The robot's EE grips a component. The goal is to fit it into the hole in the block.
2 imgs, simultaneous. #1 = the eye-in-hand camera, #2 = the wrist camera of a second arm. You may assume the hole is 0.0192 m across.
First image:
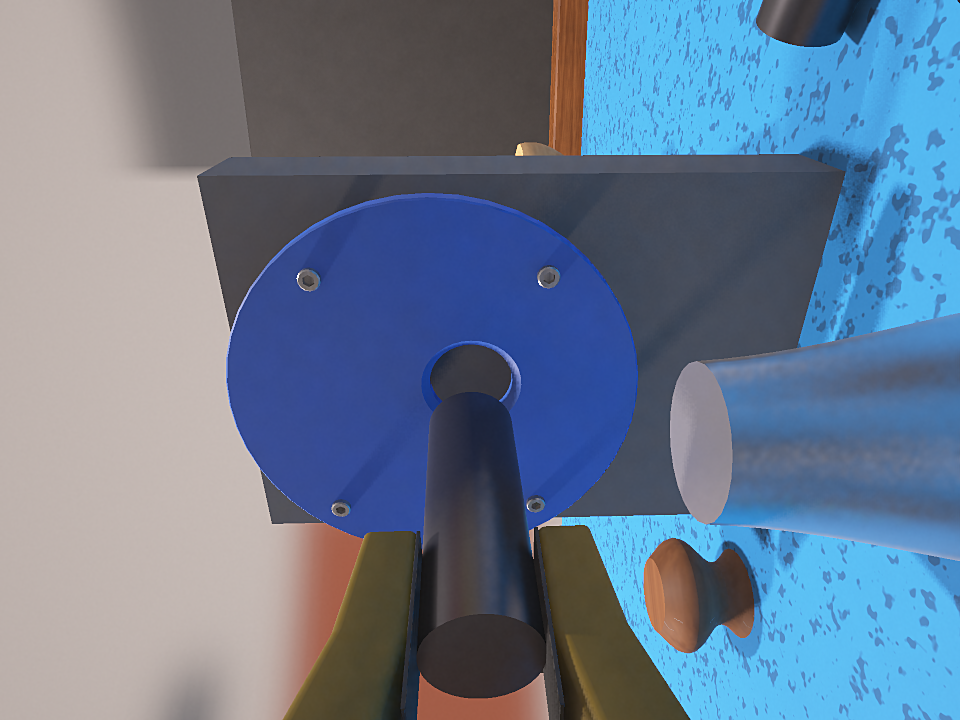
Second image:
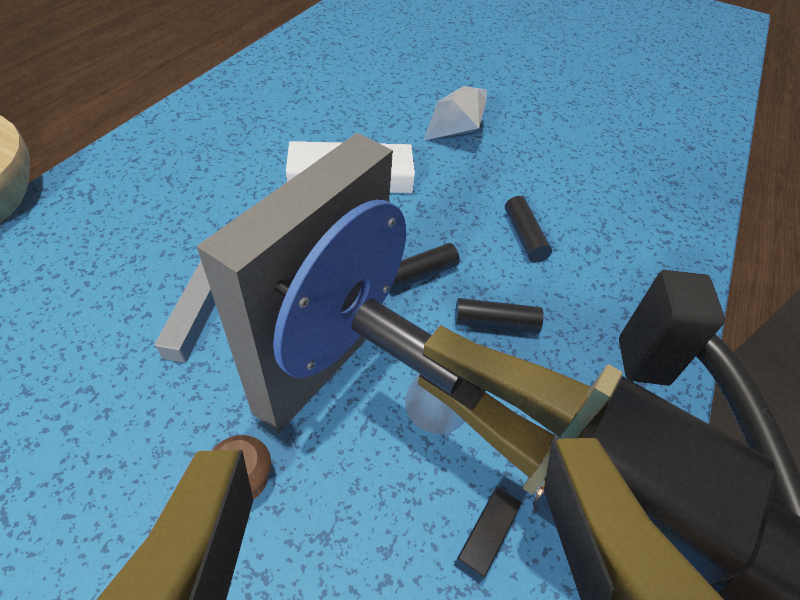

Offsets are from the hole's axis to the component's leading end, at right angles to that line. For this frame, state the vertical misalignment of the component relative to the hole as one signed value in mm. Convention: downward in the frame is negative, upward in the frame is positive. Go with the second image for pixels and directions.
-4.4 mm

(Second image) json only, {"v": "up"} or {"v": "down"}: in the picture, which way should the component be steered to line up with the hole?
{"v": "up"}

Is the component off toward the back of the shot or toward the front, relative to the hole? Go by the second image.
Toward the front

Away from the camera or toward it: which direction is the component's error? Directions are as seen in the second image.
Toward the camera.
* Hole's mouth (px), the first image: [471, 385]
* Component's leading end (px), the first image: [470, 427]
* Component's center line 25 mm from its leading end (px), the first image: [474, 504]
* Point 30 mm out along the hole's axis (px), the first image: [474, 467]
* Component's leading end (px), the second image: [363, 314]
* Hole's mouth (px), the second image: [355, 299]
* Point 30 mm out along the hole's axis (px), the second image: [404, 329]
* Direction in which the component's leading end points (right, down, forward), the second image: [-0.81, -0.49, 0.31]
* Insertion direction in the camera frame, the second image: [-0.81, -0.49, 0.31]
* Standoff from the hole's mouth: 8.9 mm
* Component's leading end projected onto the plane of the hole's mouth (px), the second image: [348, 305]
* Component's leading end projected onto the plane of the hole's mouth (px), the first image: [469, 405]

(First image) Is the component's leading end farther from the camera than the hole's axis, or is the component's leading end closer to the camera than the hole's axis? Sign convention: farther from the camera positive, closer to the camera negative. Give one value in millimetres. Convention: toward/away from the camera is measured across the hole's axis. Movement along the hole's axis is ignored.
5.4

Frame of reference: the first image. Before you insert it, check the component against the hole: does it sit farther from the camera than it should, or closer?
Farther
